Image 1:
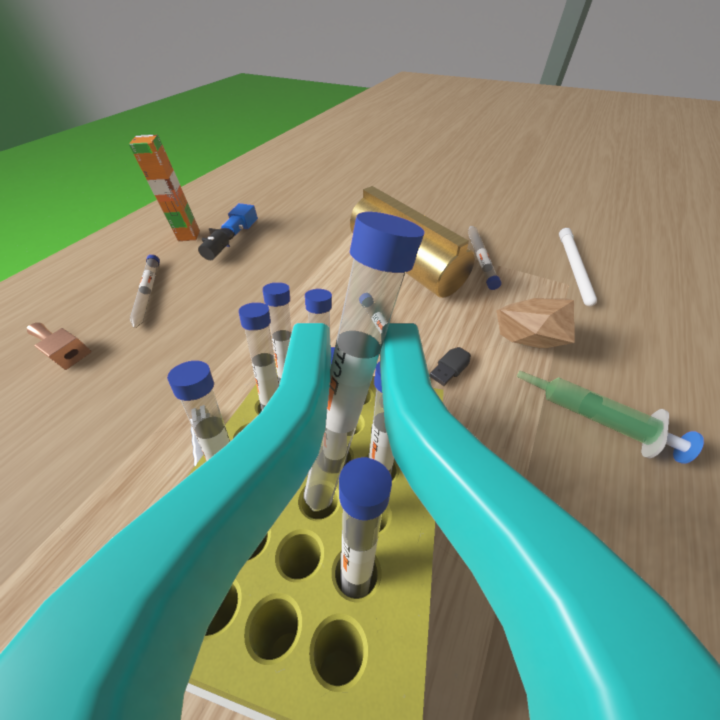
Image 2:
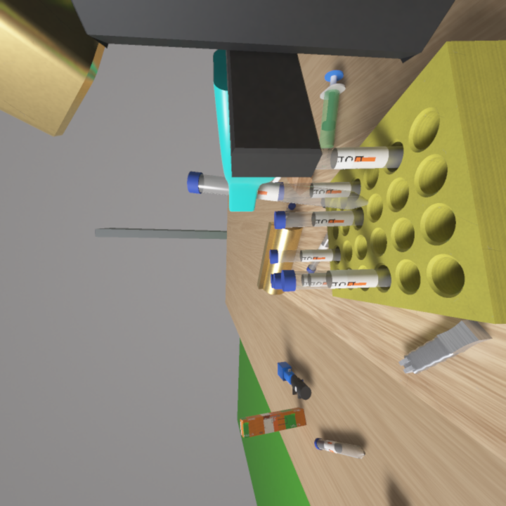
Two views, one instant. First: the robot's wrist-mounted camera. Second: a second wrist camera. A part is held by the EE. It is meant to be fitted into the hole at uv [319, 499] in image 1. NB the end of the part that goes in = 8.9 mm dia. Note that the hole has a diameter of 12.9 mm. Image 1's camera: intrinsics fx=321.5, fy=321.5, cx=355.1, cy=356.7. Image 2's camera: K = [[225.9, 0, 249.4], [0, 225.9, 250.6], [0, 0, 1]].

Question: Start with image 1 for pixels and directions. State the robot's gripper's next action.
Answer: Tilt the part's rear end 10° to the left, pivoting on its leading end. Shift the part 1.5 mm to the right and 6.1 mm away from the viewer. Then slide it straight in.
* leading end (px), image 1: (315, 507)
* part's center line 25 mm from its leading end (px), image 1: (327, 463)
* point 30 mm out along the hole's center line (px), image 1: (316, 447)
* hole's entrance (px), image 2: (374, 208)
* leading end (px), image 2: (367, 202)
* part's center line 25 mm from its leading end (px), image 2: (316, 196)
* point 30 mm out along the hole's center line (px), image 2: (317, 209)
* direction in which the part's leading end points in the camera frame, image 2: [0.99, 0.13, -0.05]
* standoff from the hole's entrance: 6.8 mm
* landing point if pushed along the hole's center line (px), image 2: (381, 202)
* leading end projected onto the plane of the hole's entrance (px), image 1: (316, 517)

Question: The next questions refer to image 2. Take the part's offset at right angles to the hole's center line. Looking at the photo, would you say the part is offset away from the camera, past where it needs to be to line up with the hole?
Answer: No

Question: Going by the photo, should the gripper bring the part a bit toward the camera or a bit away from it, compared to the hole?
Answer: A bit away from the camera, 5.6 mm.
